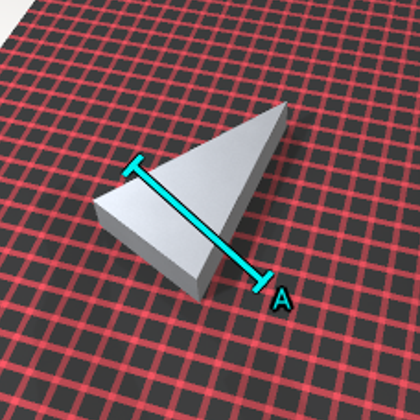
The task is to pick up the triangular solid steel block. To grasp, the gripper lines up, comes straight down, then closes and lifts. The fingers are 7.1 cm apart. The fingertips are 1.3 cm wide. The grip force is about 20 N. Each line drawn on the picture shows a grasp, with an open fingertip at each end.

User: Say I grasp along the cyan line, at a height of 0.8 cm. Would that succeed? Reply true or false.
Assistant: true
